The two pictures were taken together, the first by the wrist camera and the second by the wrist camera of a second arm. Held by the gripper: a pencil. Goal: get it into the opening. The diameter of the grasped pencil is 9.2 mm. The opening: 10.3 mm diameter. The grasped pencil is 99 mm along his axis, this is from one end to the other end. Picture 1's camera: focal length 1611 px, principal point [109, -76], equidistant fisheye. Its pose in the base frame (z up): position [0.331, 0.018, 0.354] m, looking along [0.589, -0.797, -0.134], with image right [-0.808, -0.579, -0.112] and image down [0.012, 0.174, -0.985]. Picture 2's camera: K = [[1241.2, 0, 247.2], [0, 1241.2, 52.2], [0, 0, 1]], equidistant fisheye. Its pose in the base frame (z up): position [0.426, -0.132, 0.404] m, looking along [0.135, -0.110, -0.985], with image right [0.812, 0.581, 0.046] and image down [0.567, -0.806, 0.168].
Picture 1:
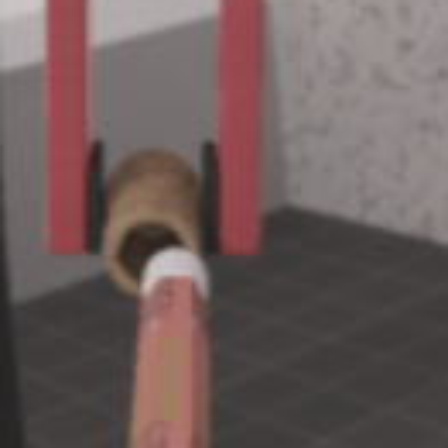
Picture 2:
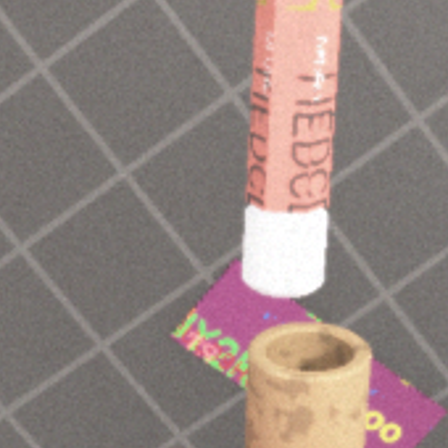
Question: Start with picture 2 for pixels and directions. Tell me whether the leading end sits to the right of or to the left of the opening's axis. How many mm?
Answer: 3.5 mm left
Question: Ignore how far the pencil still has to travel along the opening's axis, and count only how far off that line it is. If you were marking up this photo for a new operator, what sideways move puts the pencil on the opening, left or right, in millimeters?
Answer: Right, 3.5 mm
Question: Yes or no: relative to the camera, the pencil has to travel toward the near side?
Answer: Yes
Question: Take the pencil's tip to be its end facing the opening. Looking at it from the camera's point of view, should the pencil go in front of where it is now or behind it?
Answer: front
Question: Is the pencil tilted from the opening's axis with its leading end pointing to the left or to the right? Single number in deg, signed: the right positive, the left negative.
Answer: -1
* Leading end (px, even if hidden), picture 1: [175, 276]
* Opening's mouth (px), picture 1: [152, 254]
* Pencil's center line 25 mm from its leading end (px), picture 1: [173, 343]
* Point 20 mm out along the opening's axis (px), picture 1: [151, 290]
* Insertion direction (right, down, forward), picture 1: [0.03, -0.05, 1.00]
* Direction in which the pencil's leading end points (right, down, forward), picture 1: [0.05, -0.15, 0.99]
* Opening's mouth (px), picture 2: [309, 348]
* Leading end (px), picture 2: [281, 286]
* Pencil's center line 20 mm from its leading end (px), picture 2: [292, 116]
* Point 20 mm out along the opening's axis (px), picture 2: [317, 188]
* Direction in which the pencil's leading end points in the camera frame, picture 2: [-0.05, 0.99, 0.15]
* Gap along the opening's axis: 7.2 mm
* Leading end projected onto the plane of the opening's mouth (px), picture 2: [279, 341]
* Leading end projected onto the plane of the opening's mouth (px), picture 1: [175, 263]
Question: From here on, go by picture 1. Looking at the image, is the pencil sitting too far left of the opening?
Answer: No
